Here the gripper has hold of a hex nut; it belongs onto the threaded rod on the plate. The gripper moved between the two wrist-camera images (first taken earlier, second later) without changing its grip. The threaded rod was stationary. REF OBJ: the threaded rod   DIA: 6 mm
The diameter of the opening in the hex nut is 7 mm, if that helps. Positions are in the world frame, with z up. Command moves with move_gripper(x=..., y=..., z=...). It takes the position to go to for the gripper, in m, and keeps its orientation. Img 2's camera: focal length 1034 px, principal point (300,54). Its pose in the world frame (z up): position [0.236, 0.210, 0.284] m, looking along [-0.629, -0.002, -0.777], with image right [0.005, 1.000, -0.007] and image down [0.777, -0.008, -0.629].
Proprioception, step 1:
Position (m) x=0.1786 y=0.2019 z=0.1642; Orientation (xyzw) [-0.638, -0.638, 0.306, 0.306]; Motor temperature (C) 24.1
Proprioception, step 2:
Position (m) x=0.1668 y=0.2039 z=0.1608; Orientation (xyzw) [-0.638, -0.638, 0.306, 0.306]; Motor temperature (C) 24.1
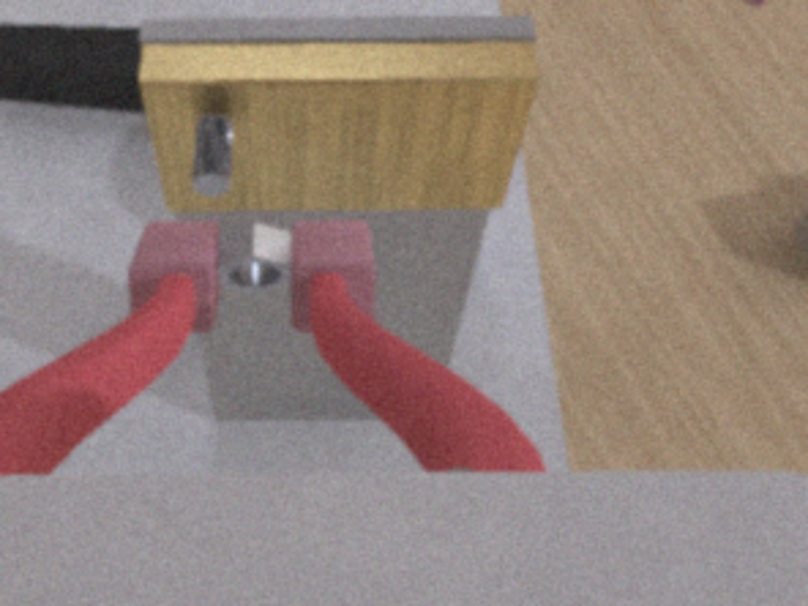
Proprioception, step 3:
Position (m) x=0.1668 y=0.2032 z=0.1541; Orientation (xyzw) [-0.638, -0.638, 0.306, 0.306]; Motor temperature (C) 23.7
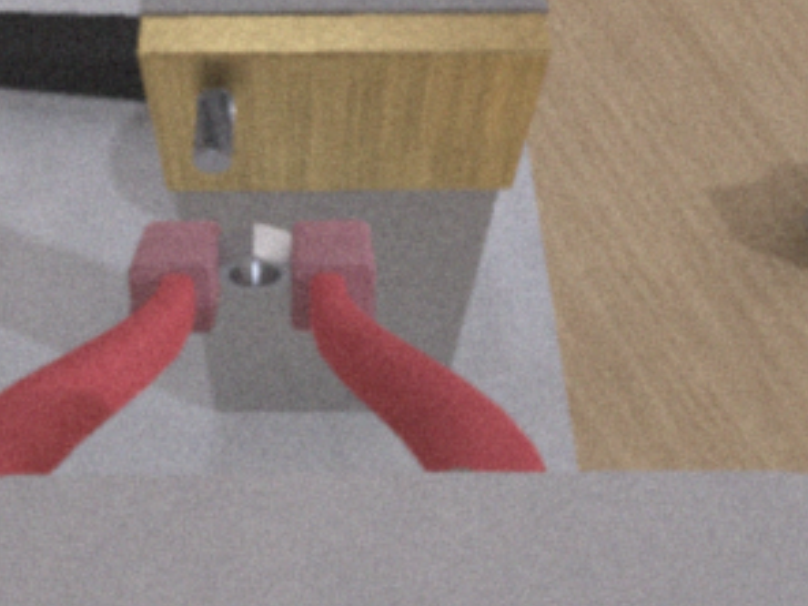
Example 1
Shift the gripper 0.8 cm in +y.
move_gripper(x=0.1668, y=0.2112, z=0.1541)
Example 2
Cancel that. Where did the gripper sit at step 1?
x=0.1786 y=0.2019 z=0.1642
